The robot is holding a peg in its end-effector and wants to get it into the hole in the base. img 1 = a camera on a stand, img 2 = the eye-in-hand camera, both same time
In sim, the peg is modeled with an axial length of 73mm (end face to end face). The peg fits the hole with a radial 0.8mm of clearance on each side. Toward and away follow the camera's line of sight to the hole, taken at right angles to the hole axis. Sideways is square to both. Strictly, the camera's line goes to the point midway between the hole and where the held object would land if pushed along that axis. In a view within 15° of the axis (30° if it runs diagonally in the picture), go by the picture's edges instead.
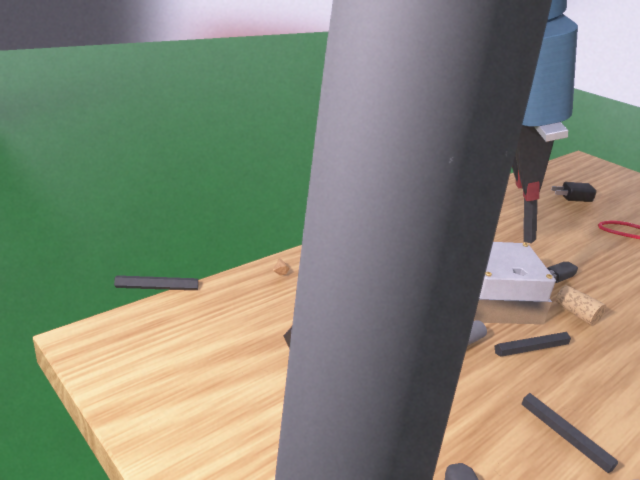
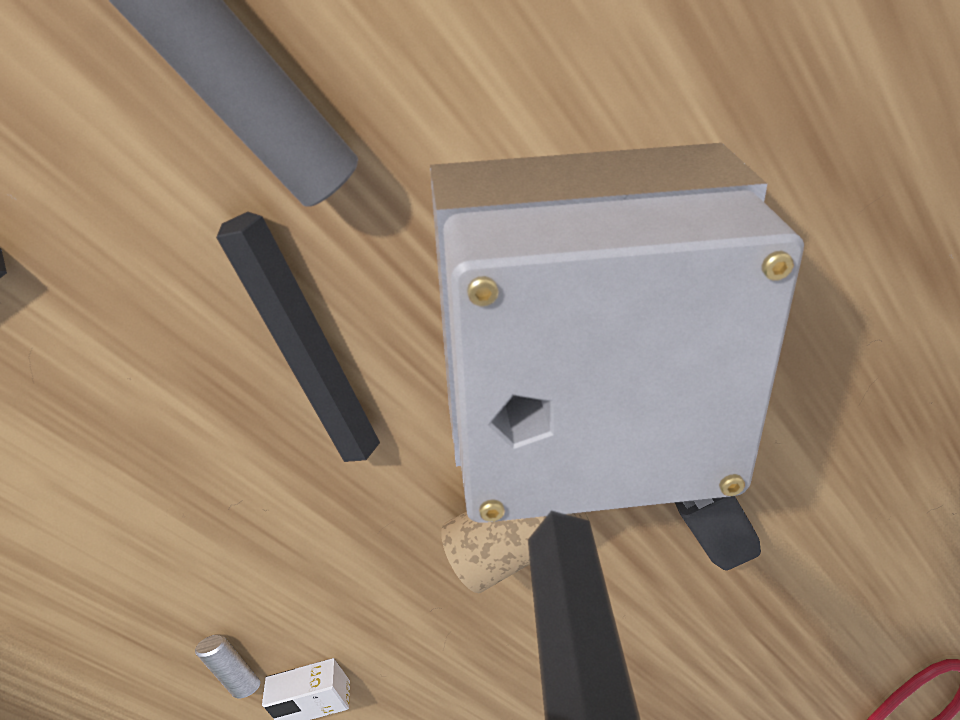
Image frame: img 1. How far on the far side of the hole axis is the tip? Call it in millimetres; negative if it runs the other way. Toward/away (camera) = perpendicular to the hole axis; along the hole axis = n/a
2

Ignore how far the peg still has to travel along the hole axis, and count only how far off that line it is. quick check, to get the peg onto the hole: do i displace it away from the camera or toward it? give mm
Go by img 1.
toward the camera, 2 mm

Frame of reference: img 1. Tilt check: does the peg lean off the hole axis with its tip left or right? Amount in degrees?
12° right

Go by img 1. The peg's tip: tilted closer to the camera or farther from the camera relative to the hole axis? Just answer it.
Farther
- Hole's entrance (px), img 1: [519, 271]
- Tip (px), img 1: [529, 239]
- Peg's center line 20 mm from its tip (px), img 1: [529, 221]
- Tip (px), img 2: [561, 538]
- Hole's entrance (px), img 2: [524, 421]
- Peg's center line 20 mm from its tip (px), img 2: [574, 608]
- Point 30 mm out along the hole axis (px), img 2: [550, 529]
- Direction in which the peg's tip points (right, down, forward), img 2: [0.01, -0.30, 0.95]
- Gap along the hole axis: 32 mm
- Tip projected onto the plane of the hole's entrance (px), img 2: [531, 422]
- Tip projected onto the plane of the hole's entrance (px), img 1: [519, 270]

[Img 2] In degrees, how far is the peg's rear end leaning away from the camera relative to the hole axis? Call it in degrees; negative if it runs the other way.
-18
